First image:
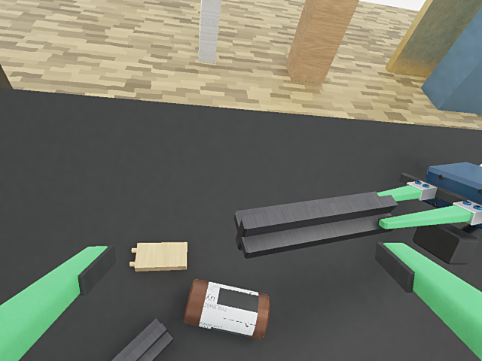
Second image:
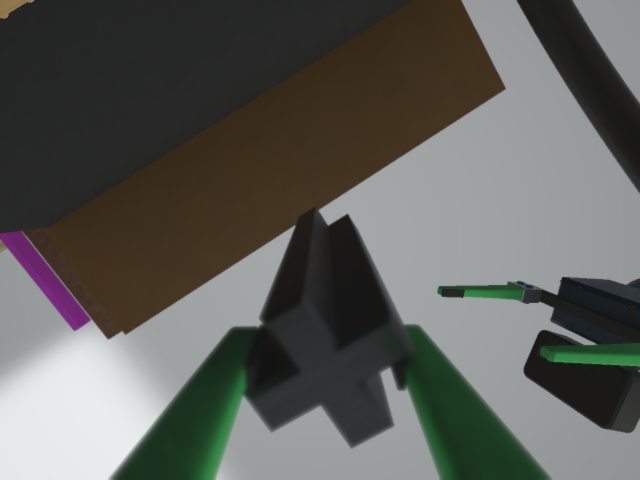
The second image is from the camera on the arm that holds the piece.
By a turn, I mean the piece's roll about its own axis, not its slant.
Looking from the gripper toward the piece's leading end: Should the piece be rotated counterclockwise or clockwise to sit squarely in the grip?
clockwise

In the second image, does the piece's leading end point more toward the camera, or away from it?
away

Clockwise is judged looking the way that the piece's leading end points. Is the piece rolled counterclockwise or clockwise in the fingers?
counterclockwise

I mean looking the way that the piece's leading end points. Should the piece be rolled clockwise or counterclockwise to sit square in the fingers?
clockwise

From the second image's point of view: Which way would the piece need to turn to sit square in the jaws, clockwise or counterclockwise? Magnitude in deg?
clockwise, 31°
